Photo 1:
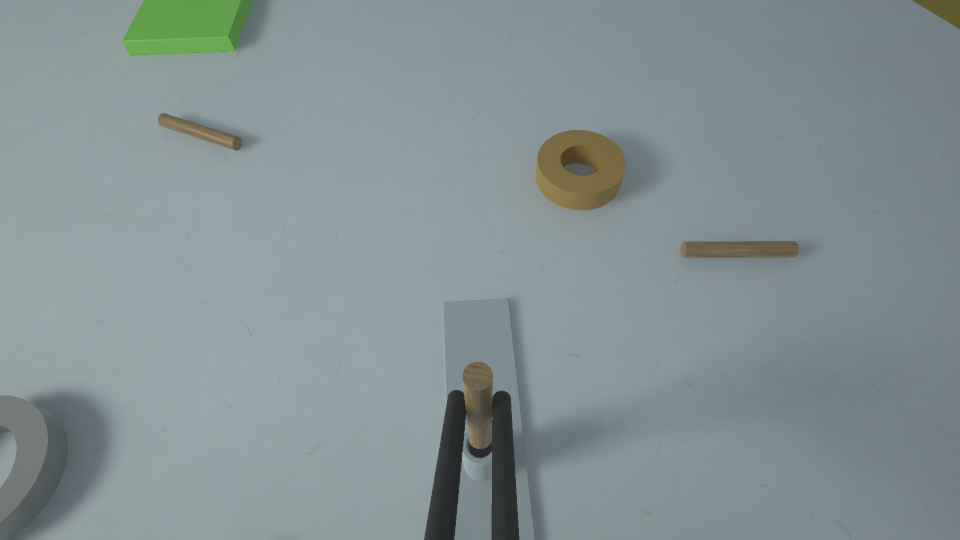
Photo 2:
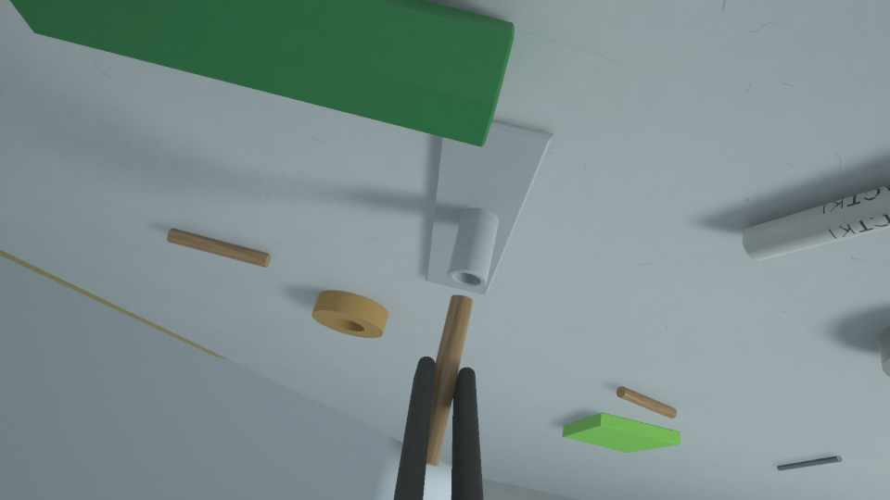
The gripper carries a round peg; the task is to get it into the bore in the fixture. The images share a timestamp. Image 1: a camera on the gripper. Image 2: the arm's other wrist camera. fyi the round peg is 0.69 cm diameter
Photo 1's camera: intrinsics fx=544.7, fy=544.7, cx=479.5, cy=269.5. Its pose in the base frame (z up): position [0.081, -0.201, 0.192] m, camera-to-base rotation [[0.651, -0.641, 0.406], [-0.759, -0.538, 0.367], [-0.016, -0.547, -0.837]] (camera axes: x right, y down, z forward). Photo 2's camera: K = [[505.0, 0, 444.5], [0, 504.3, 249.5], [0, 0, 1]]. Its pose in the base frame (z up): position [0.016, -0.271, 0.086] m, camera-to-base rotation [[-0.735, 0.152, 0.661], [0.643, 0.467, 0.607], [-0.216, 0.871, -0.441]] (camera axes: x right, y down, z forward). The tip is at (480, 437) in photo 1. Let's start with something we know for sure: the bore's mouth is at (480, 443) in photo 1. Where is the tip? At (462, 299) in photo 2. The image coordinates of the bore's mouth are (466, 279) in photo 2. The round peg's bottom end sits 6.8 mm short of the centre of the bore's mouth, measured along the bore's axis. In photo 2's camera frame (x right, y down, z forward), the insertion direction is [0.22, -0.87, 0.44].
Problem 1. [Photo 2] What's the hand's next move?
It's lined up and straight, so guide it straight in.

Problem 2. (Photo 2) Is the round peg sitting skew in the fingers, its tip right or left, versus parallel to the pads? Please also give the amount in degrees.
0°
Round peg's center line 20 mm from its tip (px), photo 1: (479, 414)
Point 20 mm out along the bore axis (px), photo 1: (479, 423)
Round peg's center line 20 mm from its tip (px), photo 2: (447, 364)
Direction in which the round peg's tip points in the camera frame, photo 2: [0.22, -0.87, 0.43]
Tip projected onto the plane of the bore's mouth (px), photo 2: (466, 279)
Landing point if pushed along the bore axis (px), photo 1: (480, 443)
